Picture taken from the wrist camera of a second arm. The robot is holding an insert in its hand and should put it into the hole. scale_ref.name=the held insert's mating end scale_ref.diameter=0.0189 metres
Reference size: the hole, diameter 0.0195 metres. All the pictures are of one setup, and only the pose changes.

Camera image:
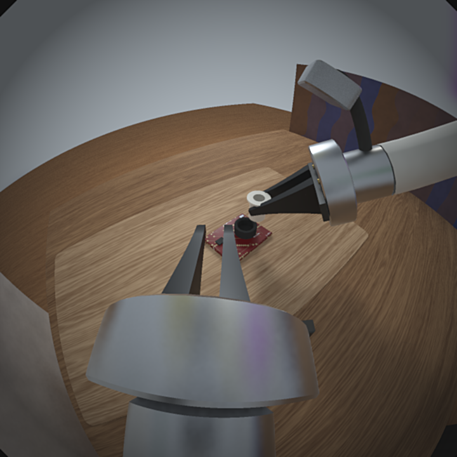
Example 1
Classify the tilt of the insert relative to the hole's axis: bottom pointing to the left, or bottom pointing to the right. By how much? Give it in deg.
0.0°
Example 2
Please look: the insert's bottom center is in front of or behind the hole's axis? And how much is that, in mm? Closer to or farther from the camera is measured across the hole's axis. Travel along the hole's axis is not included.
1 mm in front
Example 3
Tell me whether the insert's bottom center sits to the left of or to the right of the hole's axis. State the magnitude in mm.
12 mm right
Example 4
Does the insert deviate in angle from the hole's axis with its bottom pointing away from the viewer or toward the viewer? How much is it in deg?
2.9° away
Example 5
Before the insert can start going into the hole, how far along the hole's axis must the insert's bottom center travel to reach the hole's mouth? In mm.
15 mm

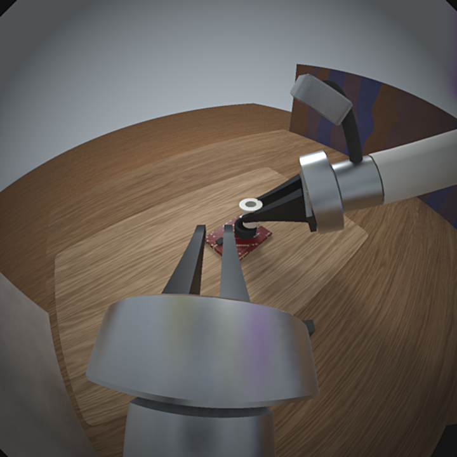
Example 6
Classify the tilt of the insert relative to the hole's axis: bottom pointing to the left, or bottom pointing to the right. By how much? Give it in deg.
4.8° right
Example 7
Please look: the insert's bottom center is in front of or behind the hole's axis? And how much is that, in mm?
0 mm
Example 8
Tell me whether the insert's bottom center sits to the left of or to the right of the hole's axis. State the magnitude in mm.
6 mm right
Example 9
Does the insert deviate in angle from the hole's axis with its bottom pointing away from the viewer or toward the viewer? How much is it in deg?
3.9° toward
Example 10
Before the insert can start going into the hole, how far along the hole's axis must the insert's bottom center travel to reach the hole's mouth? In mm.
3 mm

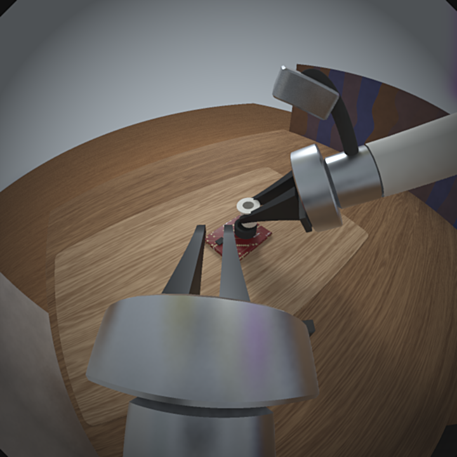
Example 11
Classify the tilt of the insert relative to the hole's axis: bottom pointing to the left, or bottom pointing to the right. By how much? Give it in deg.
6.2° right
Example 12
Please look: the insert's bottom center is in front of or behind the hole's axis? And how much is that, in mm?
2 mm behind
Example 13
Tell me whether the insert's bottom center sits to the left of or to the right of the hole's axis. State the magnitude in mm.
4 mm right
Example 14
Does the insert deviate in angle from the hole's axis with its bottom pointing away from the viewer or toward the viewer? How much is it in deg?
5.4° away
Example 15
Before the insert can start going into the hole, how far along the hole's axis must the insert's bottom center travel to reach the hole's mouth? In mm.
3 mm

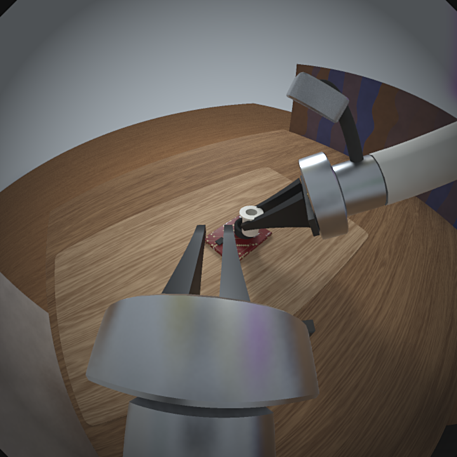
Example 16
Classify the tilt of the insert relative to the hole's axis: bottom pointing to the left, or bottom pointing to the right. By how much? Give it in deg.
1.9° right
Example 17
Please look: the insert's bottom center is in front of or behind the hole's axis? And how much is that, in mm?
12 mm in front
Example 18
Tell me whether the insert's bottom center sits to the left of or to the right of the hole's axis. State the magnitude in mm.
6 mm right
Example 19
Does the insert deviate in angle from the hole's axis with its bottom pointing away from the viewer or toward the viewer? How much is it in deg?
4.4° toward
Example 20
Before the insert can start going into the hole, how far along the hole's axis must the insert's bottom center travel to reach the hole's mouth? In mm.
1 mm

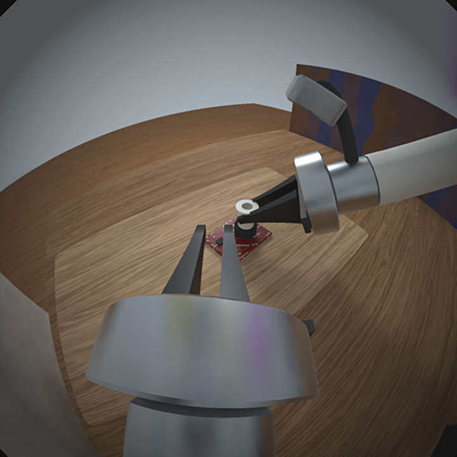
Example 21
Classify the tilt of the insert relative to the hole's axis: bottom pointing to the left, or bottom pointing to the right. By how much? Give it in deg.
0.0°
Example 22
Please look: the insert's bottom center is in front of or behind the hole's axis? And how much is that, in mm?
0 mm
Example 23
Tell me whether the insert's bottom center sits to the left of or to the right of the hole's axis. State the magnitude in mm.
0 mm
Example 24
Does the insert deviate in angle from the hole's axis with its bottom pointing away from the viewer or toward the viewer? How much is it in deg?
0.0°
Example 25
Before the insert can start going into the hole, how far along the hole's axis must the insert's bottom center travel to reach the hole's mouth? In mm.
1 mm

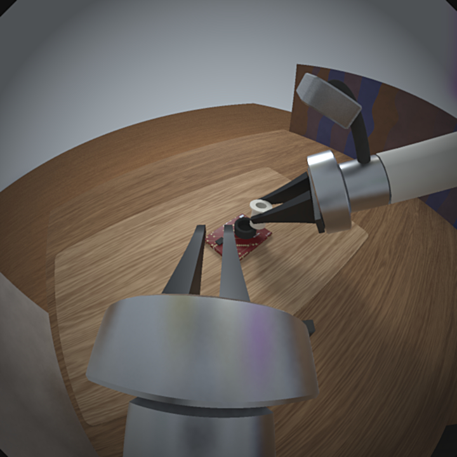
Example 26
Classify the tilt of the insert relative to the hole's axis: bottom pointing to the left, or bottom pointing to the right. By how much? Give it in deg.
2.6° left
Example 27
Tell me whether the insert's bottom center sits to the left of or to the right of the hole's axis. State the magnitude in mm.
14 mm right
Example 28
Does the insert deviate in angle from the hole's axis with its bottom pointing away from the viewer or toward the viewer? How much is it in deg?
5.3° toward
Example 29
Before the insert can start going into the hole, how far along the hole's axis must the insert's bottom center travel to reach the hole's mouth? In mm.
1 mm

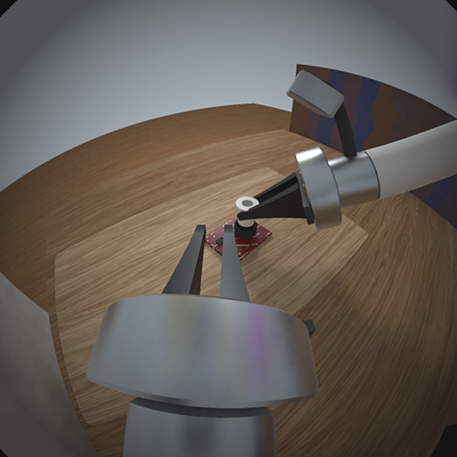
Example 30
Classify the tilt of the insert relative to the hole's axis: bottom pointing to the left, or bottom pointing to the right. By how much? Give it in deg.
0.0°
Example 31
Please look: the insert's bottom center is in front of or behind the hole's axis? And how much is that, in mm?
0 mm
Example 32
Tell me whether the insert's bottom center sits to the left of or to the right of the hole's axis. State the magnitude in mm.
0 mm
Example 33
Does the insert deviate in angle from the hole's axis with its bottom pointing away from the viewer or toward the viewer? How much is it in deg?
0.0°
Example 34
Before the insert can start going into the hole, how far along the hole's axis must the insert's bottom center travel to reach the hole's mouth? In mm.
5 mm

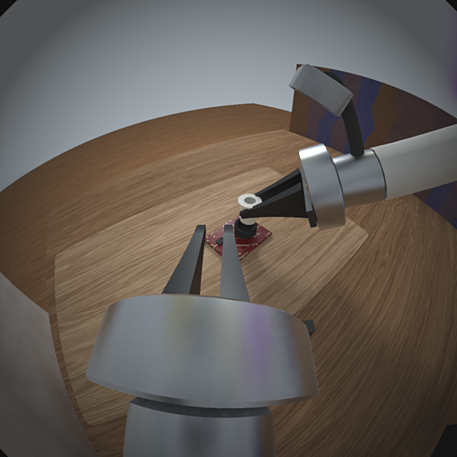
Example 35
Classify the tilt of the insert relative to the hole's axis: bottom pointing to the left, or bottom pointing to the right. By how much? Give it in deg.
0.0°
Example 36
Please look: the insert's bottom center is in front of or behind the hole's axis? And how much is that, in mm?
1 mm in front
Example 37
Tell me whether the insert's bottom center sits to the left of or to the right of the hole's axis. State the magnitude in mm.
2 mm right
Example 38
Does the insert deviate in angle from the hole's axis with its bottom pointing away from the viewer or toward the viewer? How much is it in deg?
0.0°
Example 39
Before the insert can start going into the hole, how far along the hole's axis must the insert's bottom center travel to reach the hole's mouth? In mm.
10 mm
